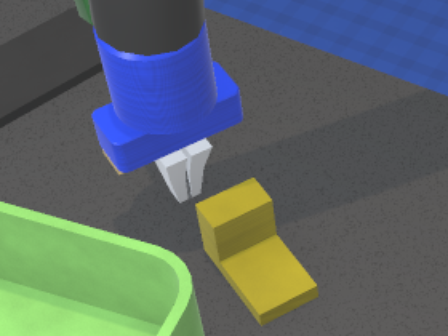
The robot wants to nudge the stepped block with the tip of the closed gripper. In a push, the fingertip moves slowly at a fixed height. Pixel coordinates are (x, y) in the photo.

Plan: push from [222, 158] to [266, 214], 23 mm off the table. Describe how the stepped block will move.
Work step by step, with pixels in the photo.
In the photo, it goes mostly down.
The center of mass is at [248, 244]. Projected to the push's height, it's at [248, 239].
The push's line passes right of the center of mass.
Pushing down, right of the center of mass, turns it clockwise.
Answer: It slides, and turns clockwise by about 15° (seen from above).
